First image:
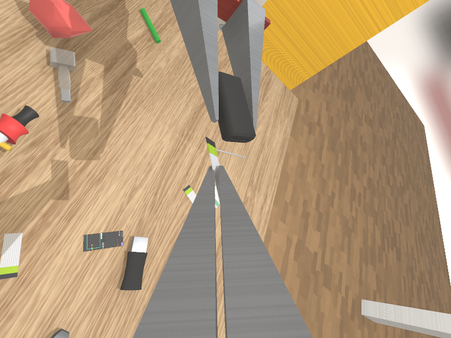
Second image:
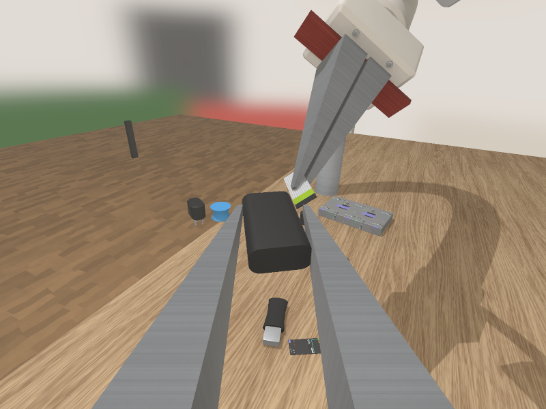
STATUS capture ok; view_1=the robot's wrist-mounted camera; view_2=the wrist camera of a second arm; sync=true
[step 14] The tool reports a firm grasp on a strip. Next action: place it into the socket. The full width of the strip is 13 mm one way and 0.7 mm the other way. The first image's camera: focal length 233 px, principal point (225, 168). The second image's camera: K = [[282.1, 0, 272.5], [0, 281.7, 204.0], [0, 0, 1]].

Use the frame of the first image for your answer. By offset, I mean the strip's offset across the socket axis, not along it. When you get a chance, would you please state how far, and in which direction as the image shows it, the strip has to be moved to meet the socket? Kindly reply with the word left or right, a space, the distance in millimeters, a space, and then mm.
right 18.9 mm
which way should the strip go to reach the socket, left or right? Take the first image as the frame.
right
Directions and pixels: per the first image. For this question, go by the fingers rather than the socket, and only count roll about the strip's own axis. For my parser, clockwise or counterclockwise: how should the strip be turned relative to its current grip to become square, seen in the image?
clockwise
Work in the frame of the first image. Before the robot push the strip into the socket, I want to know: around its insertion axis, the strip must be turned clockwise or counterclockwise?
Counterclockwise
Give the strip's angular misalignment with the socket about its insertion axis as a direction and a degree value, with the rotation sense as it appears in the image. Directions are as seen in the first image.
clockwise 32 deg
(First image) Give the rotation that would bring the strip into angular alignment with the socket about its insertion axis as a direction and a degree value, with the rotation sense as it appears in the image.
anticlockwise 32 deg
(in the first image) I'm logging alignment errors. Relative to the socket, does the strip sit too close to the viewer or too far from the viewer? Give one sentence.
It sits too close to the viewer.
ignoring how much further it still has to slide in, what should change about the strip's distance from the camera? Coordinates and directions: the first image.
make it farther
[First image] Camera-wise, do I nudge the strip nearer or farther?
farther
